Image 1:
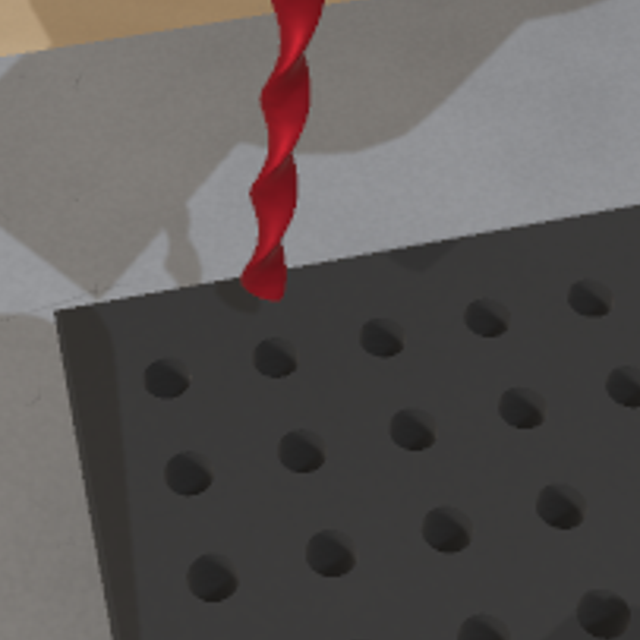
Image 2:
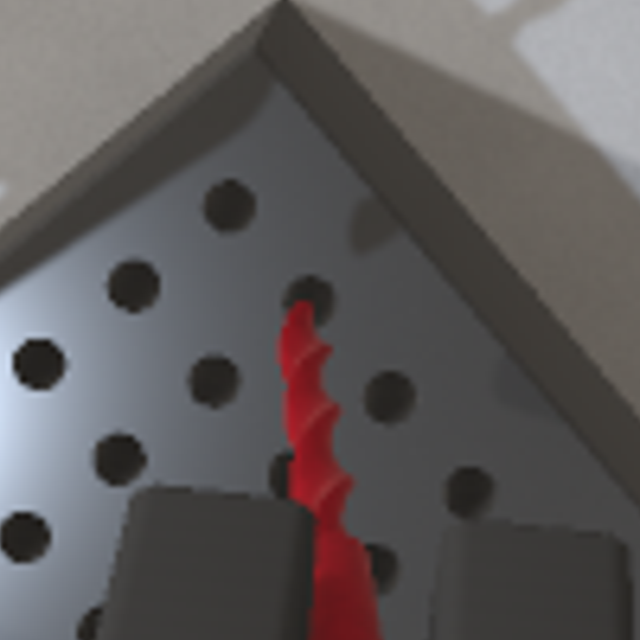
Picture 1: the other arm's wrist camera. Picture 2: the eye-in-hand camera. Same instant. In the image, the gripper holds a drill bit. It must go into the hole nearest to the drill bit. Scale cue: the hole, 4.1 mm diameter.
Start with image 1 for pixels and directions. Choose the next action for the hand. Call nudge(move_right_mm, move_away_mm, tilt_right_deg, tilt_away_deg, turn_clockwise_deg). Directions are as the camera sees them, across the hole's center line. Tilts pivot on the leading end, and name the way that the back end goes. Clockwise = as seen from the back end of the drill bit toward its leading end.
nudge(1.2, -0.9, -5, -7, 0)
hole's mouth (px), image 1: [275, 357]
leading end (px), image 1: [261, 290]
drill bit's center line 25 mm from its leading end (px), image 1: [291, 43]
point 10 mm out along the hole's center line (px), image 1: [277, 287]
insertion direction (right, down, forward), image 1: [0.01, 0.62, 0.78]
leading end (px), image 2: [302, 325]
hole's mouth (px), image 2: [310, 302]
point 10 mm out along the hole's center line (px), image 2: [296, 354]
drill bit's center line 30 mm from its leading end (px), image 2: [330, 544]
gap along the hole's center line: 8.4 mm
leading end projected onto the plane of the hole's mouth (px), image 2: [313, 283]
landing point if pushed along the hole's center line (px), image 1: [261, 348]

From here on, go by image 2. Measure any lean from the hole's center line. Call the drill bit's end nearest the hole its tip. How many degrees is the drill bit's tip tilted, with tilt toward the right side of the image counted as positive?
-8°

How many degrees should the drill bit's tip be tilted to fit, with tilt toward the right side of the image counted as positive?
8°
